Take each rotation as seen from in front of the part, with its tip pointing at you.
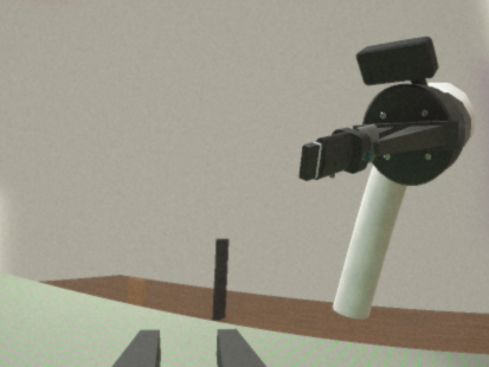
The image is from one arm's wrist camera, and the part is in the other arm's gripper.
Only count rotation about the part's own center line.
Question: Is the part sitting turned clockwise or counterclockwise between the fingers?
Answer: clockwise
